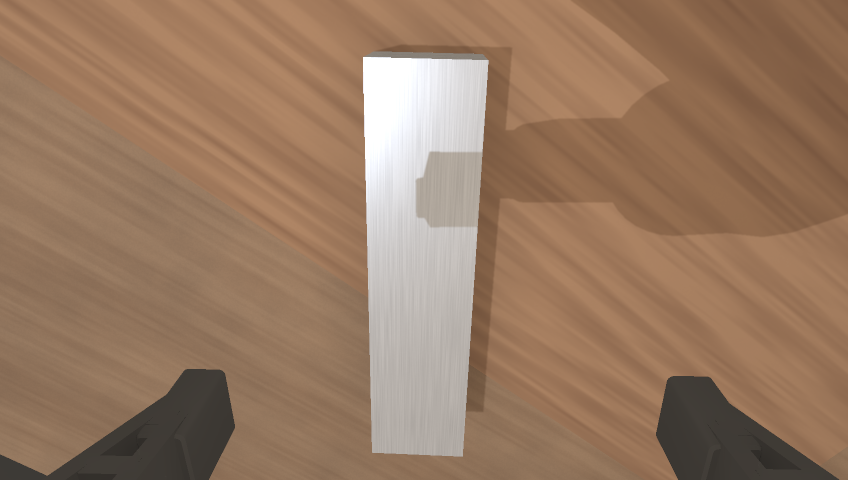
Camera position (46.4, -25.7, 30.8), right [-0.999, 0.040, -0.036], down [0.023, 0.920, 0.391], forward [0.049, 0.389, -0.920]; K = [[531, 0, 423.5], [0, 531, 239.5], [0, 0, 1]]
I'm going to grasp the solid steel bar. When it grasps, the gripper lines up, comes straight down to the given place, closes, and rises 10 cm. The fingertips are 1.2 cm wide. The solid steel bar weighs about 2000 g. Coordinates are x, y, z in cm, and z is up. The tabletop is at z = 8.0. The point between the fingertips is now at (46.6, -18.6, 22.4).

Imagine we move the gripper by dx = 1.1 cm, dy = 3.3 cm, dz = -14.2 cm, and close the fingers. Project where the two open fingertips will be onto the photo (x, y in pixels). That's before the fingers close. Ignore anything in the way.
(332, 255) and (513, 256)

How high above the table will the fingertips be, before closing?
0.2 cm

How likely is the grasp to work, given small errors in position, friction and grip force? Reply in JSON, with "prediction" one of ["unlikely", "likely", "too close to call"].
{"prediction": "too close to call"}
